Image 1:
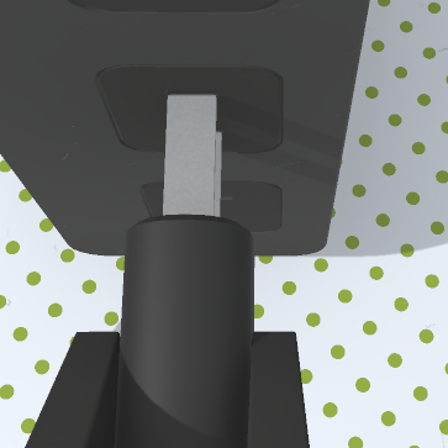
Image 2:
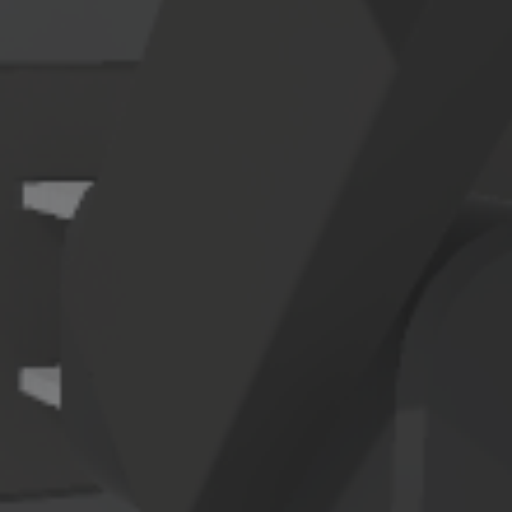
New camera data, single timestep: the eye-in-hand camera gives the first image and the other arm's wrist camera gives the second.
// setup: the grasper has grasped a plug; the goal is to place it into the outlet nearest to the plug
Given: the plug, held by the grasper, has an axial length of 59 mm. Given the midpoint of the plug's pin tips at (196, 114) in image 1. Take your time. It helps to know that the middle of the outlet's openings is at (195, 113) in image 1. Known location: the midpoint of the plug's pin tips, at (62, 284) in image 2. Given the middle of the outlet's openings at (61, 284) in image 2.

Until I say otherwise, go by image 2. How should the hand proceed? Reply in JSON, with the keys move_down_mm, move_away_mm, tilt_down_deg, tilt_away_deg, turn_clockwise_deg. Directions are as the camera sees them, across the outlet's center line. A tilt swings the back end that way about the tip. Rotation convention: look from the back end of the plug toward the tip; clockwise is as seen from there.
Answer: {"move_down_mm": 0.0, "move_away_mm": -0.1, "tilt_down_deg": 0, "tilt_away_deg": 0, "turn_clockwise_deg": 0}
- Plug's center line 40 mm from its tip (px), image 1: (187, 411)
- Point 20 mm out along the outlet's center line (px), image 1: (191, 254)
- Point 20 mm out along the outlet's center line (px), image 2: (188, 329)
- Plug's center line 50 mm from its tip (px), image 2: (449, 421)
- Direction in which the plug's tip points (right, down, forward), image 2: [-0.40, -0.20, 0.89]
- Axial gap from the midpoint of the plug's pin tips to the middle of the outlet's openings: 0.2 mm
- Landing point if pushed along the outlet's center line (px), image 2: (61, 284)
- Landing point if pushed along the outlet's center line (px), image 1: (196, 113)
